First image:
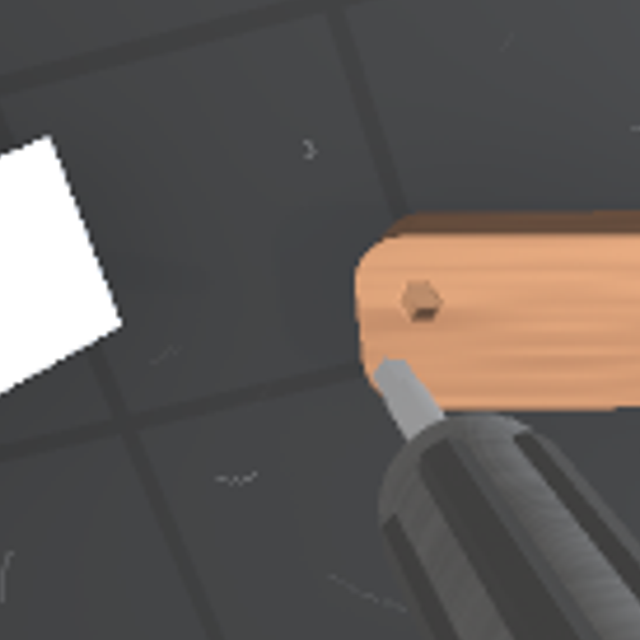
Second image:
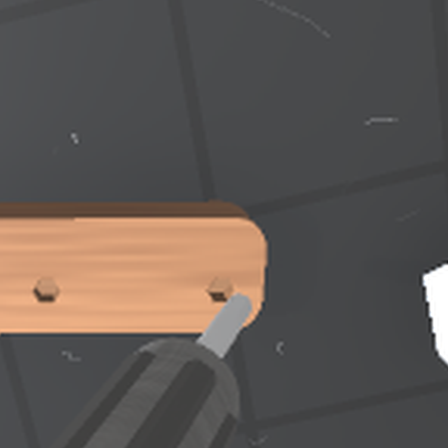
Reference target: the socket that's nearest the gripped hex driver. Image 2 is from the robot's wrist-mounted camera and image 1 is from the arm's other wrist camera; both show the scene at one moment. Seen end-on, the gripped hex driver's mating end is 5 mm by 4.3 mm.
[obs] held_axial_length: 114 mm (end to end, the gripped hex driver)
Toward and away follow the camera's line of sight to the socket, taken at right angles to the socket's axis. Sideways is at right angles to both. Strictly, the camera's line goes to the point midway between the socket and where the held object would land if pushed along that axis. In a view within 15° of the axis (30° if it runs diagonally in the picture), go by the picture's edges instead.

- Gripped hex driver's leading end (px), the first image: (392, 375)
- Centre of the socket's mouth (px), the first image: (418, 302)
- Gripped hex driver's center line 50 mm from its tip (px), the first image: (486, 522)
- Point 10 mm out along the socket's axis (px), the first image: (404, 323)
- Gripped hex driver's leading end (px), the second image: (240, 304)
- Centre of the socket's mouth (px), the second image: (222, 290)
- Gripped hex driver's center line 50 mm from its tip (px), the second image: (168, 411)
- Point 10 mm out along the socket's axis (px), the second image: (230, 305)
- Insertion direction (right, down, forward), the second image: [0.00, -0.39, 0.92]
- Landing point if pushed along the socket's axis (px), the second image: (222, 273)
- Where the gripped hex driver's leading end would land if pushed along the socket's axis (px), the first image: (422, 328)

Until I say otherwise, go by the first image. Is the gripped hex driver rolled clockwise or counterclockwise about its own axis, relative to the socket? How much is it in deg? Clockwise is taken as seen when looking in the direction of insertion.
Can't tell exactly from this view: probably between 37° clockwise and 6° clockwise. I'd look again from closer, or from another side.

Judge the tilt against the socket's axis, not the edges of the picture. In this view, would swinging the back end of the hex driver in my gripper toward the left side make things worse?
No

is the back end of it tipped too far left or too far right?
right

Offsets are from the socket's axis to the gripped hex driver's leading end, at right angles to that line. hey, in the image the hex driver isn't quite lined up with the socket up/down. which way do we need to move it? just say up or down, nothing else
up

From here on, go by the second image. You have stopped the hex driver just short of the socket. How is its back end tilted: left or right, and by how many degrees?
Left, 19°
